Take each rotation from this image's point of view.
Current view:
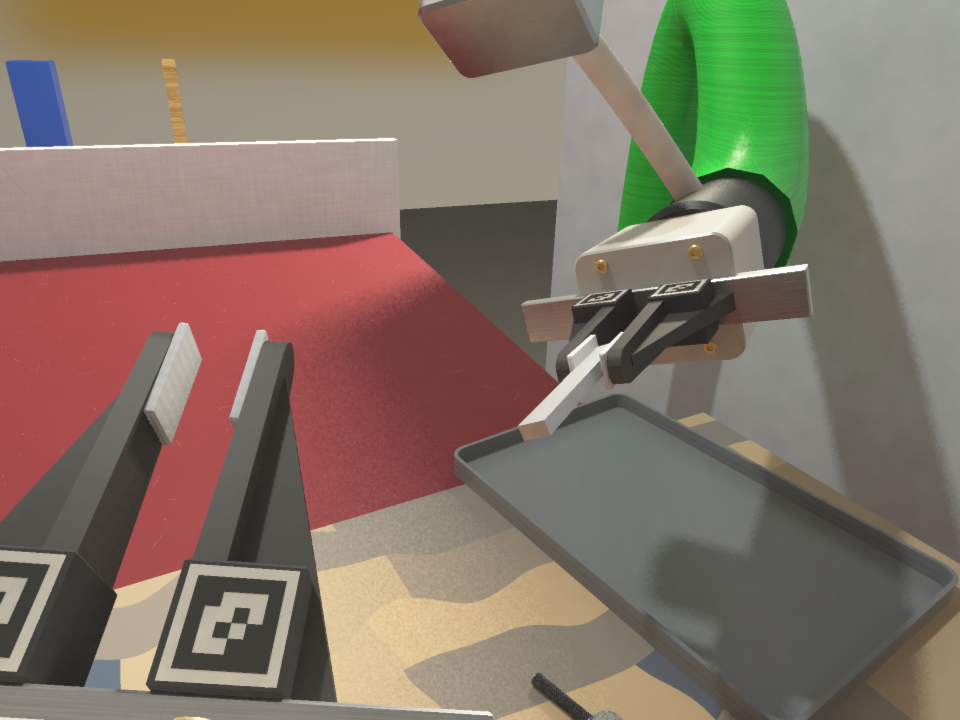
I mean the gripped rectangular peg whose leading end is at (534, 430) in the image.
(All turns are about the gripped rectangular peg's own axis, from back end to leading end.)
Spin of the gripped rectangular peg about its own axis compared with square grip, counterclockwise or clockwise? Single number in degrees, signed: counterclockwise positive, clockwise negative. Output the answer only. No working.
10
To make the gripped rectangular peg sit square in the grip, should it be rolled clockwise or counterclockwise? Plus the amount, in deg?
Clockwise, 10 degrees
